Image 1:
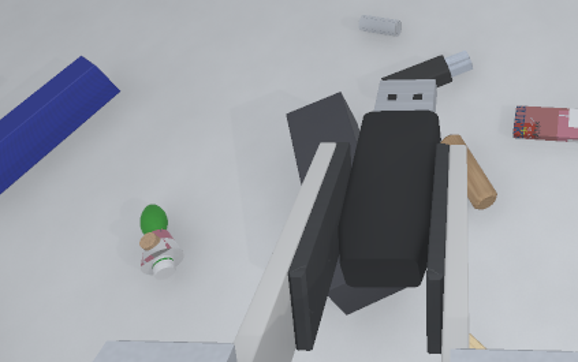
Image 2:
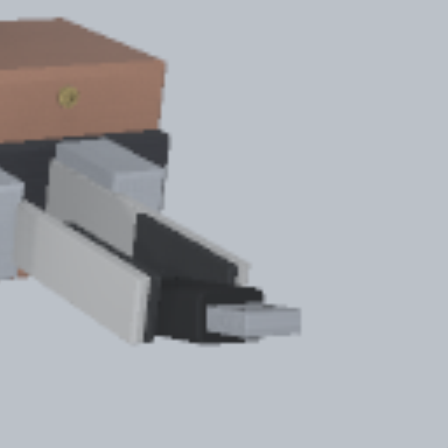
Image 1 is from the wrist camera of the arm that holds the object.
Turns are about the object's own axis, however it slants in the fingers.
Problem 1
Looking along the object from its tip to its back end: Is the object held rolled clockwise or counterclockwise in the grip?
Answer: clockwise
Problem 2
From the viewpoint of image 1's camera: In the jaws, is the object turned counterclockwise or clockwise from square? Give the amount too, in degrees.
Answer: 4° counterclockwise
